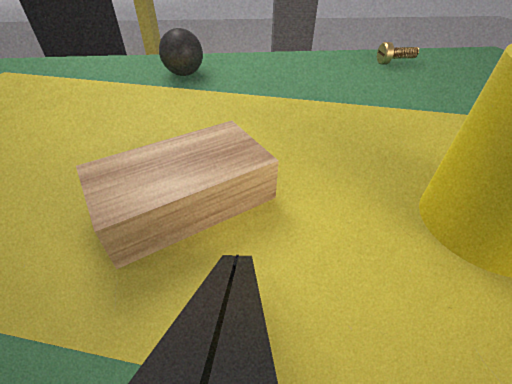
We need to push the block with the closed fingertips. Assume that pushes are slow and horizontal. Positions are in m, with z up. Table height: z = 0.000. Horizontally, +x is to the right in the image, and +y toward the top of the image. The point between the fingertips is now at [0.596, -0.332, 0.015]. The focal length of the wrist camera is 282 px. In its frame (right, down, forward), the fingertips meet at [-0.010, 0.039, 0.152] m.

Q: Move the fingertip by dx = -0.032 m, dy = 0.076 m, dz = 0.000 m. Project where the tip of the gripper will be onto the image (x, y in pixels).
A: [198, 174]

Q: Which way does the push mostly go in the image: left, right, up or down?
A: up

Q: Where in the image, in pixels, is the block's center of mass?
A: [183, 183]

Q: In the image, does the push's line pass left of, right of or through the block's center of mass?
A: Right of it

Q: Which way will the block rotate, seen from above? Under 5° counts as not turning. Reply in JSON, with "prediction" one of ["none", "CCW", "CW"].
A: {"prediction": "CCW"}
